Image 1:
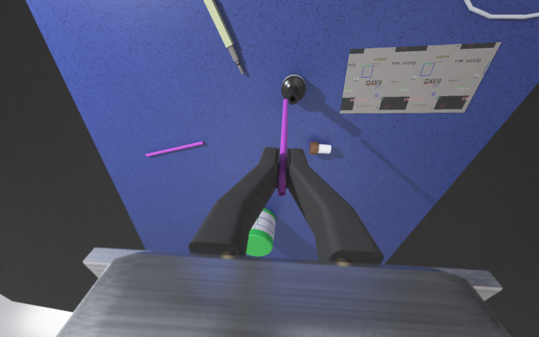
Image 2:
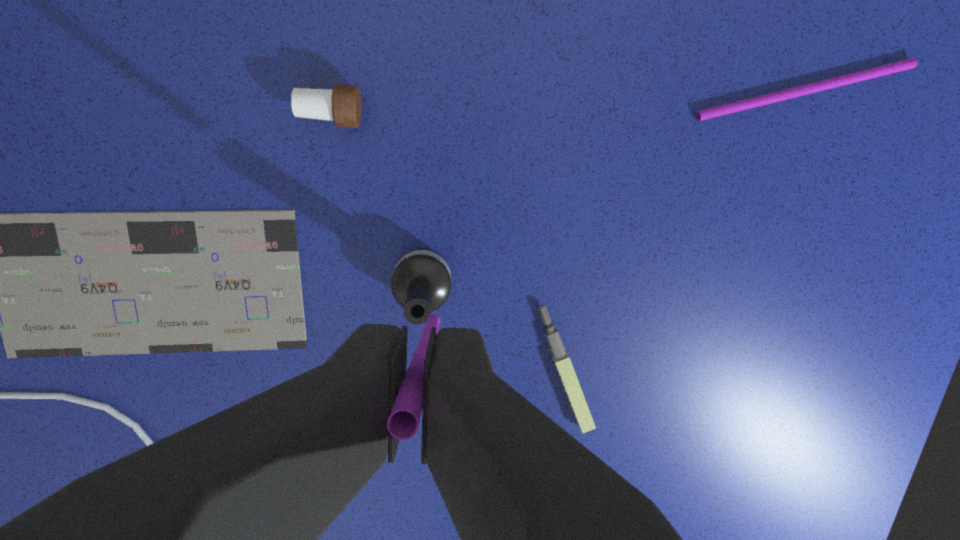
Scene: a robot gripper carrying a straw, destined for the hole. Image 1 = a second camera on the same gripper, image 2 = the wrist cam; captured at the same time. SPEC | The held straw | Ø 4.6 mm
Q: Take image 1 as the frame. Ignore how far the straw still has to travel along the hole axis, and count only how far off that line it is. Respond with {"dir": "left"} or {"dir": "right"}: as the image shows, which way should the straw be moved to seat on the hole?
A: {"dir": "right"}
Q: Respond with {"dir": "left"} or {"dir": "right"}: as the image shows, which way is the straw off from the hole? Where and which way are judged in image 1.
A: {"dir": "left"}
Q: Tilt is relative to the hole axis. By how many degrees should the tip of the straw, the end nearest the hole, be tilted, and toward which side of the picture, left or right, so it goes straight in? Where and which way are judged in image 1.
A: 3° to the right
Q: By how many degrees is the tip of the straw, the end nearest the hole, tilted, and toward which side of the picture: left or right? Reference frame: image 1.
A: 3° to the left
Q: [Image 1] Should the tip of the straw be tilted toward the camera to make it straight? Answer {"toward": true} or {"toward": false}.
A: {"toward": false}
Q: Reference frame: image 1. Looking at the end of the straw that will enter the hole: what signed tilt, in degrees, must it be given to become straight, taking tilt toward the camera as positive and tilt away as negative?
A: -11°
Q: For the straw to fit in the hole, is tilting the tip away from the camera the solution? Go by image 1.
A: Yes
